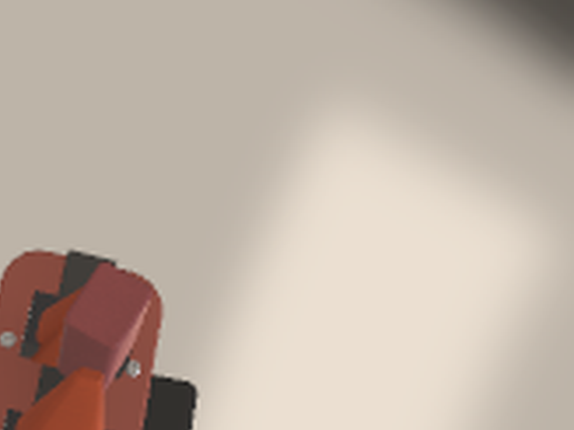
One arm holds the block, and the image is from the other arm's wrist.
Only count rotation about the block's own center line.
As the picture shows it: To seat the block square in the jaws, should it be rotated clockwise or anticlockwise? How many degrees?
Anticlockwise, 19°
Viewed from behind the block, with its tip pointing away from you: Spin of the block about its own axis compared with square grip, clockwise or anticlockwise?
Anticlockwise
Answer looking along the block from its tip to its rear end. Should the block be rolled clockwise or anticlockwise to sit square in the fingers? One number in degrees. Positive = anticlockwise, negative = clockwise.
19
